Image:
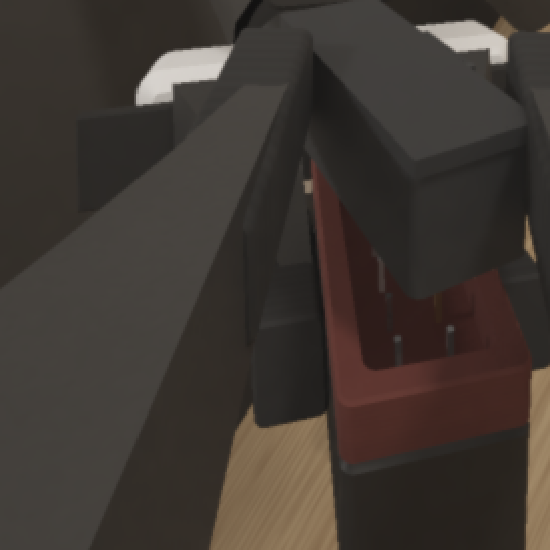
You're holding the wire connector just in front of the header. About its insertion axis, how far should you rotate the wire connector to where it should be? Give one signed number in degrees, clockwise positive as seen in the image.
+17°
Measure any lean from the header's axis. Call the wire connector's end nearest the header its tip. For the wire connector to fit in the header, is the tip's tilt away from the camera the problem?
No
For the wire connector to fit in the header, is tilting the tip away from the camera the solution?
Yes
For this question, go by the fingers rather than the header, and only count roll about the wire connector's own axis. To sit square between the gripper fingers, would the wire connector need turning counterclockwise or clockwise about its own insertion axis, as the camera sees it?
Clockwise
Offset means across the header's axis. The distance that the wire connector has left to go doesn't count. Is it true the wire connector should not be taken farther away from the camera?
No
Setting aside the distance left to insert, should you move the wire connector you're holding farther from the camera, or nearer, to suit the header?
Farther
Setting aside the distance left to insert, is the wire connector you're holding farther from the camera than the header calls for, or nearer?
Nearer
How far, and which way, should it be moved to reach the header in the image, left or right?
1.3 mm right
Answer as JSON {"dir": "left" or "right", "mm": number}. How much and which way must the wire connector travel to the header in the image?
{"dir": "right", "mm": 1.3}
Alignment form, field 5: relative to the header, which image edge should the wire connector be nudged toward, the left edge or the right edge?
Right edge
